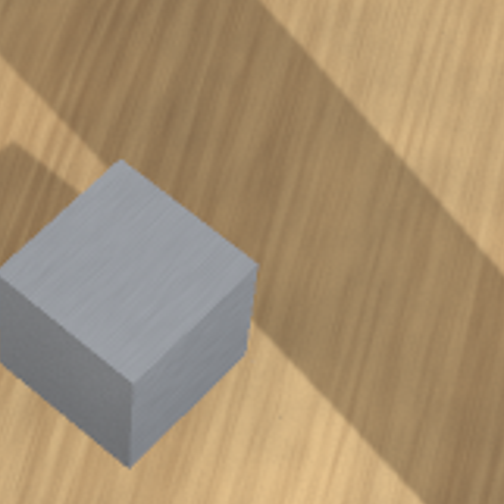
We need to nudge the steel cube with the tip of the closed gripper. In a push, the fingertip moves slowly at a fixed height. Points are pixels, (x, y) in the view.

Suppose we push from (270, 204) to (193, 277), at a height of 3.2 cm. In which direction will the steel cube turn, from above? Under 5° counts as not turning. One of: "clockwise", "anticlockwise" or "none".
clockwise
